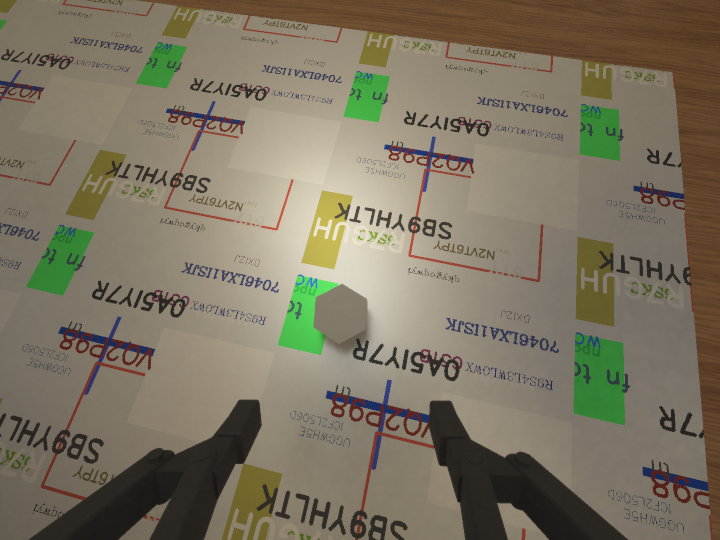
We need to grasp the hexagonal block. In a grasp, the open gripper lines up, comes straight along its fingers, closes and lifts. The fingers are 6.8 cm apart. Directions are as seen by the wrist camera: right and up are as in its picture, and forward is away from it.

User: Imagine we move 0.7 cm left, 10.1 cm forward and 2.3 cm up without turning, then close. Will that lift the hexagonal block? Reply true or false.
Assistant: true

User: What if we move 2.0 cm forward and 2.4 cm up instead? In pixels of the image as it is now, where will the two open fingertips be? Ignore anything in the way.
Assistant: (274, 341) and (419, 342)

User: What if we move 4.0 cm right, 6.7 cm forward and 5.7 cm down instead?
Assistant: (359, 455) and (469, 456)

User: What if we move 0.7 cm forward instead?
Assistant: (266, 405) and (425, 406)

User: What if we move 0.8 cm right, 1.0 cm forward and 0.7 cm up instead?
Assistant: (286, 387) and (442, 387)

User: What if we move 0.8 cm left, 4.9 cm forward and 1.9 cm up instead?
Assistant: (274, 339) and (394, 339)

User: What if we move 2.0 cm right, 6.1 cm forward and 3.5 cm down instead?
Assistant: (326, 423) and (440, 424)

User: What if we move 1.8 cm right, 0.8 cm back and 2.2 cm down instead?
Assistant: (301, 480) and (481, 482)

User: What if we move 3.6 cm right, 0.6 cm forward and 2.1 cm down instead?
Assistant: (348, 454) and (510, 455)
